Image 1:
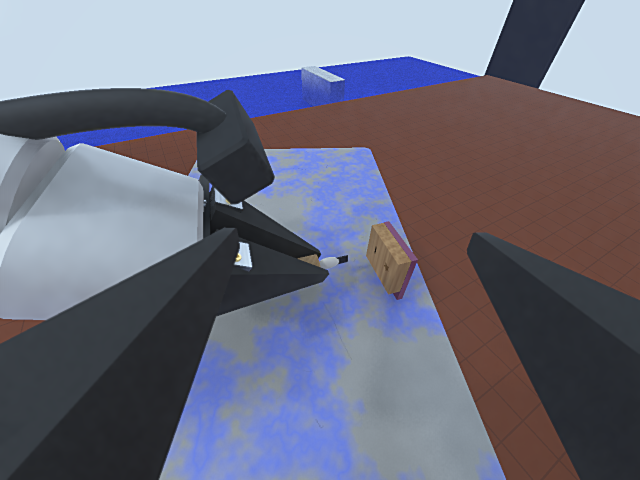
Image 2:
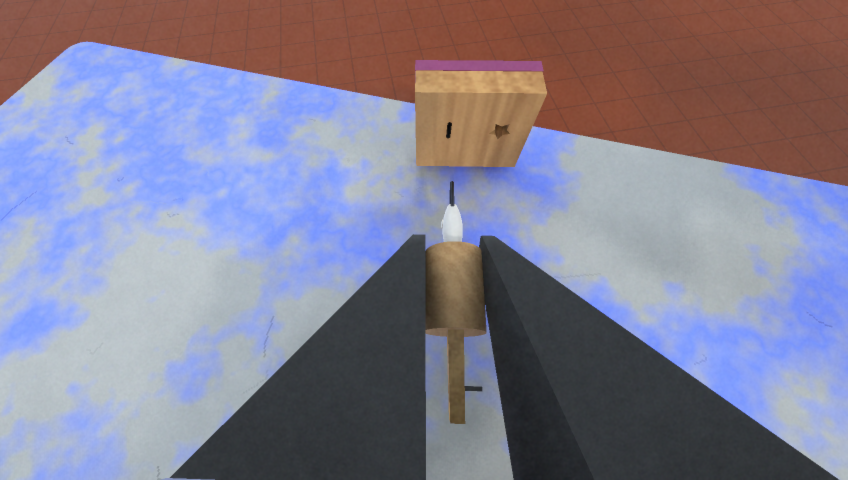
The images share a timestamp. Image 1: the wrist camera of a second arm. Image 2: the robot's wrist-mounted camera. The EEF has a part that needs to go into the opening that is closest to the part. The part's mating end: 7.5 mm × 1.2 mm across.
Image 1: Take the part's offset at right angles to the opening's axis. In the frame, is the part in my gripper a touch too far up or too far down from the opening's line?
down
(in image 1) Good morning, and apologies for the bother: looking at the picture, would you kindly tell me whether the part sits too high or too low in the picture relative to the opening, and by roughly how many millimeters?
Too low, by 1.5 mm
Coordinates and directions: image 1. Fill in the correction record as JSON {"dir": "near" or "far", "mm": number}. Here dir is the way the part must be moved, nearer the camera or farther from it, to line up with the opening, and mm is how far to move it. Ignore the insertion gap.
{"dir": "near", "mm": 0.9}
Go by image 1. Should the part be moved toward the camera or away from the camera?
toward the camera
